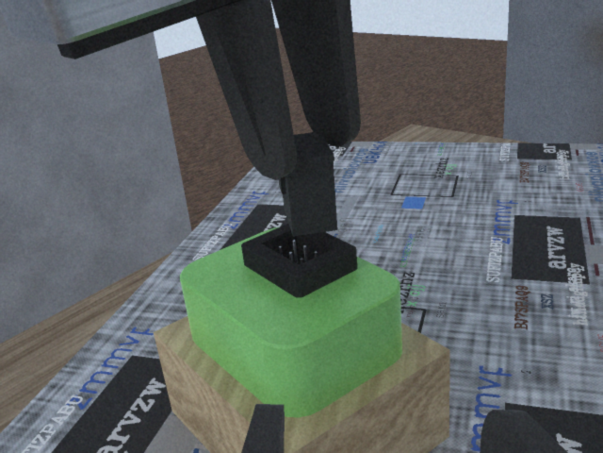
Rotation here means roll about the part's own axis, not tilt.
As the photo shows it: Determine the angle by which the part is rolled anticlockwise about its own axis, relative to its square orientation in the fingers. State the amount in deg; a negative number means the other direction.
-29

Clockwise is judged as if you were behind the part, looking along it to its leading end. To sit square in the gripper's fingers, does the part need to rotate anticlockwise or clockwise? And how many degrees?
anticlockwise, 29 deg

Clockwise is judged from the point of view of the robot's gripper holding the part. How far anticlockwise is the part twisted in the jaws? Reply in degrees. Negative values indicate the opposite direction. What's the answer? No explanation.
-29
